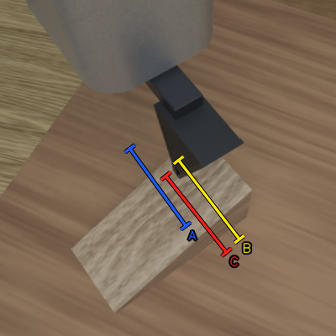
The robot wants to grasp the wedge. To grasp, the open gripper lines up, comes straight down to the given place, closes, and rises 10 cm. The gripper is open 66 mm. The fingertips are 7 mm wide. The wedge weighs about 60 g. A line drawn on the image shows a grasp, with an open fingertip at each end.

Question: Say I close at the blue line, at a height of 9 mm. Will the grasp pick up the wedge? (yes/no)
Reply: no
